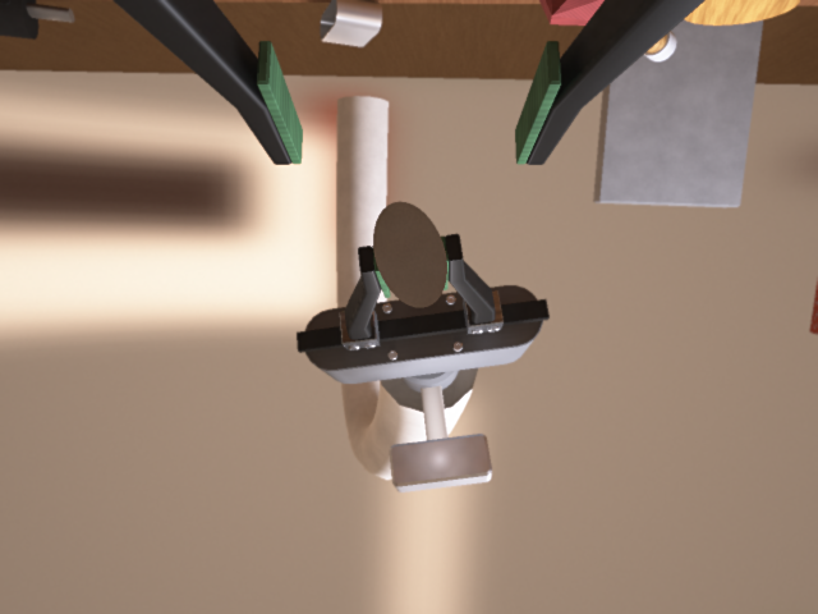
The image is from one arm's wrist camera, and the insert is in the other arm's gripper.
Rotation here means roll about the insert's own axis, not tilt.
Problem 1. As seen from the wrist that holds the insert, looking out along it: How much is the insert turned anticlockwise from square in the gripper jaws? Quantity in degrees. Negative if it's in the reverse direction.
-11

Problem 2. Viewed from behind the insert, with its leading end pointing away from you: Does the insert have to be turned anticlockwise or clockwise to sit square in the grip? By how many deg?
11° anticlockwise

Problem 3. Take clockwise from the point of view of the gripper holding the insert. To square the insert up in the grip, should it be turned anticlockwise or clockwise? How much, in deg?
11° anticlockwise

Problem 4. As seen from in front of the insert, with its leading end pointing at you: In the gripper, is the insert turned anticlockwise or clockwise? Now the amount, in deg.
11° anticlockwise

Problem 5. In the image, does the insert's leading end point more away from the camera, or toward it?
Toward
